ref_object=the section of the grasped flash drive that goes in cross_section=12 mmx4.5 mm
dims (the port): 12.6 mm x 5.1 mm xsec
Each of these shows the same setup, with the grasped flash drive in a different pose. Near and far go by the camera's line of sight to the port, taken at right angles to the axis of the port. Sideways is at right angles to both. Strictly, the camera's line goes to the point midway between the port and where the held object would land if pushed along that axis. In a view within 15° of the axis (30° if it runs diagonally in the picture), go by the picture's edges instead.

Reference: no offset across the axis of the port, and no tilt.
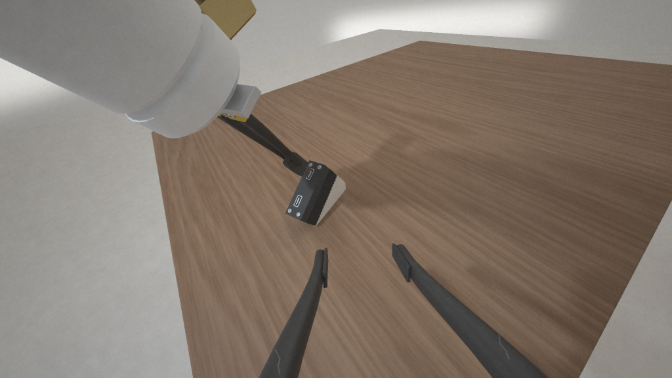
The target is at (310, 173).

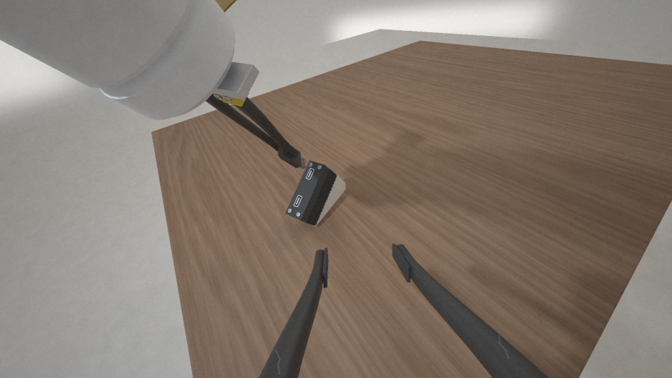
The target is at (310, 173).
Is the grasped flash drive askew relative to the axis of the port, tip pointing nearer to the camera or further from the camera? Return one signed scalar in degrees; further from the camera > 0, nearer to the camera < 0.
-0.1
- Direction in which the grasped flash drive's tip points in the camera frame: [0.40, 0.26, 0.88]
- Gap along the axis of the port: 19.5 mm

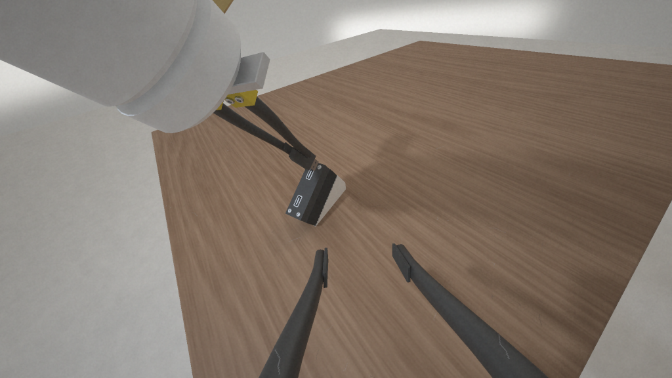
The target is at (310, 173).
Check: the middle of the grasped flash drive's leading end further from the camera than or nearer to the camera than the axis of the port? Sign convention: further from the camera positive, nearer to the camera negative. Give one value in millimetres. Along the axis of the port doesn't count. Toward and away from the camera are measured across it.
-9.9
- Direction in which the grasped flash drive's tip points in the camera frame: [0.39, 0.25, 0.89]
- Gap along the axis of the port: 15.3 mm

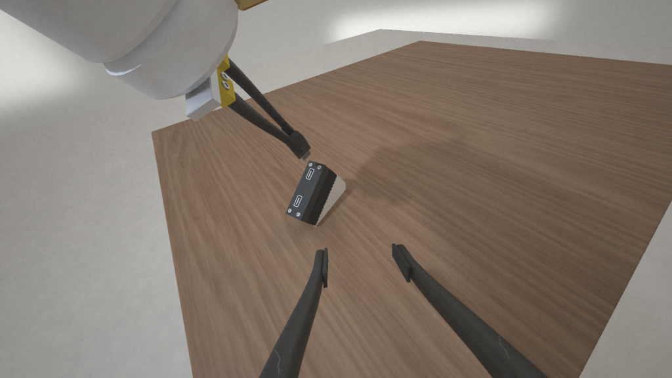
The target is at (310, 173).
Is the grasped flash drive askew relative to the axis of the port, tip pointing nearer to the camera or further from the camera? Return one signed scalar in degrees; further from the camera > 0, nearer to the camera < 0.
9.6
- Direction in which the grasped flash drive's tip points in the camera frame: [0.19, 0.28, 0.94]
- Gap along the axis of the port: 23.4 mm

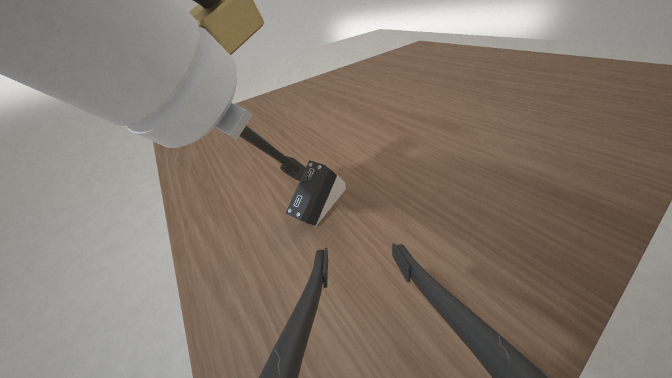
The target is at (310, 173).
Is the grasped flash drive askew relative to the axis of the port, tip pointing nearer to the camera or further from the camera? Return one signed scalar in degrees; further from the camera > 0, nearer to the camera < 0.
0.0
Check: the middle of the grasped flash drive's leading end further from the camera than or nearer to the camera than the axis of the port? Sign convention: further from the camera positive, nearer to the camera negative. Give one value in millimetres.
1.7
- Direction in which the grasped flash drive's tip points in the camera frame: [0.38, 0.29, 0.88]
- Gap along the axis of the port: 1.6 mm

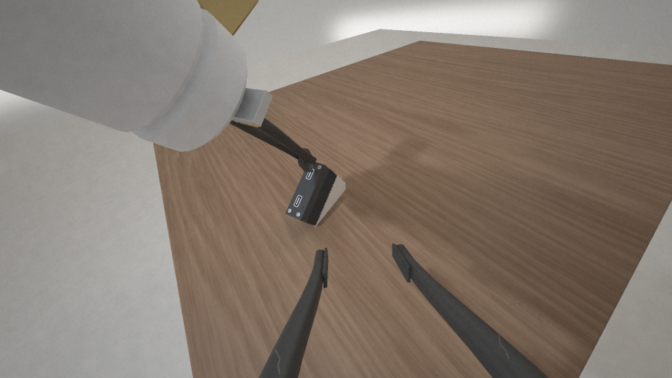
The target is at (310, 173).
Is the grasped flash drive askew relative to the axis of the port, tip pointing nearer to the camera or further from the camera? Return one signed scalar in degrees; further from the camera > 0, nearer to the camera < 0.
18.3
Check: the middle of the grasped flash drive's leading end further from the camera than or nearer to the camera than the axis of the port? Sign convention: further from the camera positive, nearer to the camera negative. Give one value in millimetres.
-3.4
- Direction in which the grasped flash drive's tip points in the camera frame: [0.08, 0.18, 0.98]
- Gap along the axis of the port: 11.4 mm

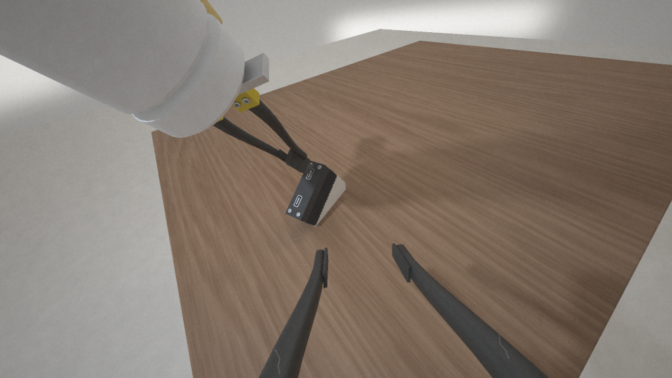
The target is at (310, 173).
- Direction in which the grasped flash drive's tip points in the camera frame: [0.39, 0.24, 0.89]
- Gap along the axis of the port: 3.4 mm

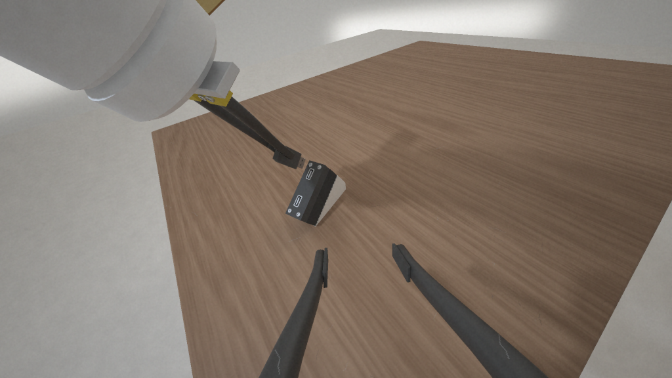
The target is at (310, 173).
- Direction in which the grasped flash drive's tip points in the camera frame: [0.44, 0.15, 0.89]
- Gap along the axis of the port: 22.0 mm
